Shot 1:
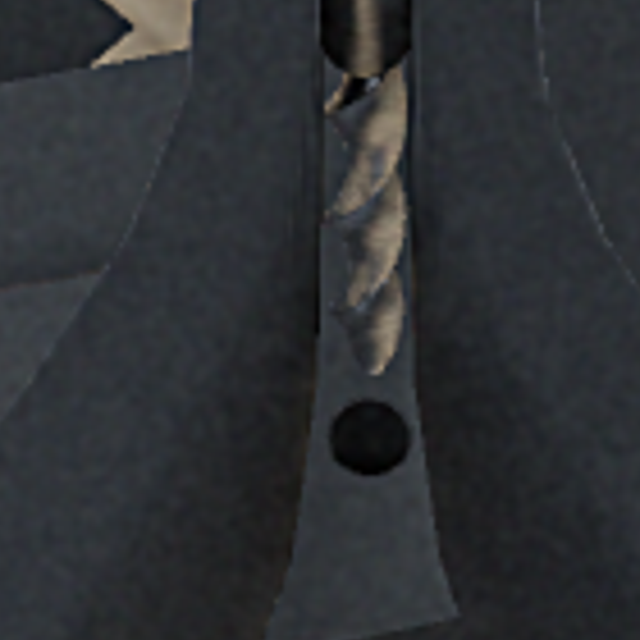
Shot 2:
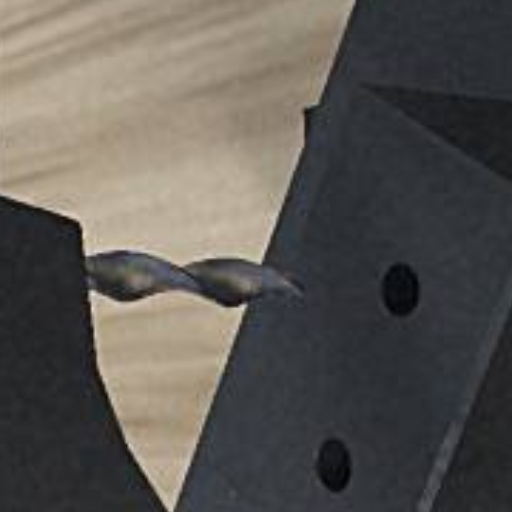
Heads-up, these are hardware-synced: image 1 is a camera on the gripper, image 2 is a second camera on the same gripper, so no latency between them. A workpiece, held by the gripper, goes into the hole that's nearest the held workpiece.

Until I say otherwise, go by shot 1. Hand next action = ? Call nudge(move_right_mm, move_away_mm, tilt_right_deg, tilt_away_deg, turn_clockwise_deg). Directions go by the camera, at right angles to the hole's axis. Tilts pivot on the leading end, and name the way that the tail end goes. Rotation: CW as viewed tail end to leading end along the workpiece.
nudge(0.2, 0.0, 0, 0, 0)
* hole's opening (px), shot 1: [369, 435]
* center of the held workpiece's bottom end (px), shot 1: [365, 342]
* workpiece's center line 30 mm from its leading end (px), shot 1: [365, 50]
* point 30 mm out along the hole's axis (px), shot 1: [369, 176]
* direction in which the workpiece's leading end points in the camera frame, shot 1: [0.00, 0.65, 0.76]
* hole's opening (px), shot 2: [398, 290]
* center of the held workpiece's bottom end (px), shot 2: [289, 286]
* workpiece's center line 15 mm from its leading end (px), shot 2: [141, 277]
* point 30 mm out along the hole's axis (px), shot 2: [109, 274]
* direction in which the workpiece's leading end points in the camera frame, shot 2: [0.87, 0.12, 0.48]
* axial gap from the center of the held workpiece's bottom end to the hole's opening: 12 mm
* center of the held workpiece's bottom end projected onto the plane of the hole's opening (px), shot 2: [397, 292]
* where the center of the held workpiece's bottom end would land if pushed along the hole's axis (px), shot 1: [366, 435]
